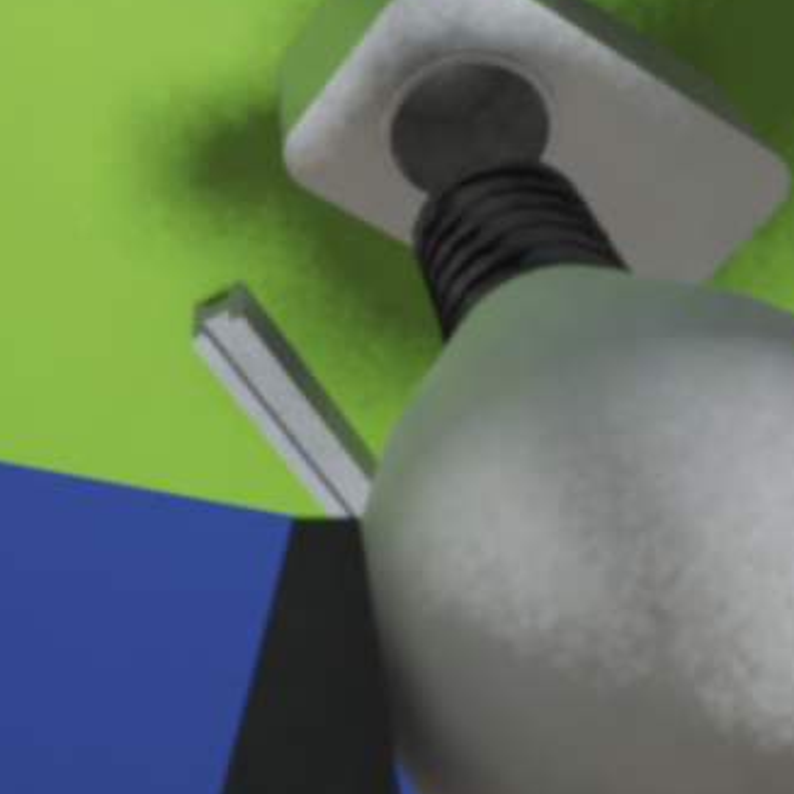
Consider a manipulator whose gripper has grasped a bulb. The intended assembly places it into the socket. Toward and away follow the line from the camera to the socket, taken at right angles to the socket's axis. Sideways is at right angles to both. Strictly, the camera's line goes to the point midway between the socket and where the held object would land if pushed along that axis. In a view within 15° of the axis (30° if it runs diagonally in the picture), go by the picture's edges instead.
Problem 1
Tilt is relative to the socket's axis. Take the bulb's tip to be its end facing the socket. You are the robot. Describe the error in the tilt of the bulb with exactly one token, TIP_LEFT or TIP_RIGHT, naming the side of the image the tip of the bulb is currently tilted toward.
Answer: TIP_LEFT
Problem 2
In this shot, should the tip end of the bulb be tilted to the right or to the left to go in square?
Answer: It should be tilted to the right.
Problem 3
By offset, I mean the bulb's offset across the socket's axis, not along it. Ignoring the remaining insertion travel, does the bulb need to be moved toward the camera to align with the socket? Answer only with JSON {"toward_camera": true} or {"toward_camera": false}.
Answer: {"toward_camera": false}
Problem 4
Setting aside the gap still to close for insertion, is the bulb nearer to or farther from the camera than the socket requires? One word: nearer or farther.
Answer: nearer
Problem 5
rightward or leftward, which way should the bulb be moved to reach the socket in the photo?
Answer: rightward
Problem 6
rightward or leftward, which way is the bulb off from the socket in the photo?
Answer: leftward
